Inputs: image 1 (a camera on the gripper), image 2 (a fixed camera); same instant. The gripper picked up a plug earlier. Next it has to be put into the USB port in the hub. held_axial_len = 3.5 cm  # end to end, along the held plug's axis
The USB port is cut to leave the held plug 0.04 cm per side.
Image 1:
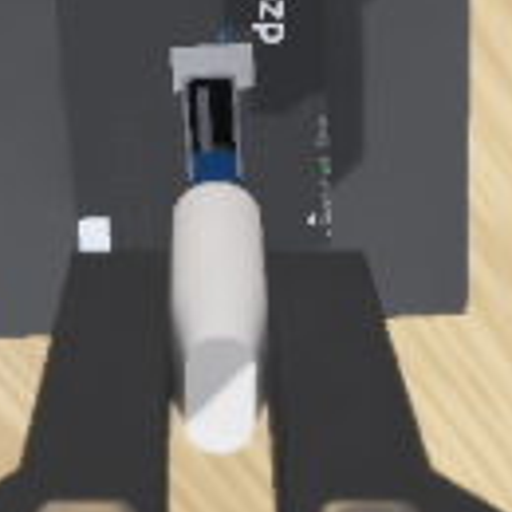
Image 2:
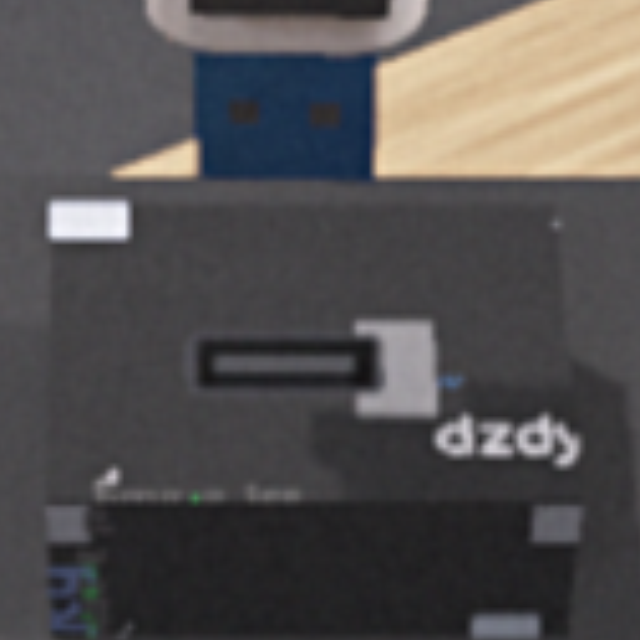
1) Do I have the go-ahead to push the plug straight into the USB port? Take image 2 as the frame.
Not yet. Twist the plug 3.6 degrees anticlockwise, as seen from its tail end. Then slide it straight in.
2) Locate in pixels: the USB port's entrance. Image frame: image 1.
(212, 128)
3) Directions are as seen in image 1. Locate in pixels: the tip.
(214, 200)
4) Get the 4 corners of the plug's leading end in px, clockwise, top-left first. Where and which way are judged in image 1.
(193, 150), (236, 150), (234, 249), (193, 249)
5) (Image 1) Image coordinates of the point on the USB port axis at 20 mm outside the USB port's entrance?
(214, 207)
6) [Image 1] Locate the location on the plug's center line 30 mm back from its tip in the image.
(219, 361)
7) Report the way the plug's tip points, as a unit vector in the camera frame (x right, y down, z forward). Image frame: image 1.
[0.00, -0.44, 0.90]
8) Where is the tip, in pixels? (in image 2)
(286, 160)
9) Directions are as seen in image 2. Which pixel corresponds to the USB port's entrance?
(285, 364)
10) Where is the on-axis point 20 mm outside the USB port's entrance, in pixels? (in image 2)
(292, 133)
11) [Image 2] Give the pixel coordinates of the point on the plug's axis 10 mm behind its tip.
(285, 36)
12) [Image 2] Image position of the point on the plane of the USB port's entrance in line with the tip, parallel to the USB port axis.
(281, 363)
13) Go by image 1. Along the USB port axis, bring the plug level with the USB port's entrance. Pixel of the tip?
(212, 131)
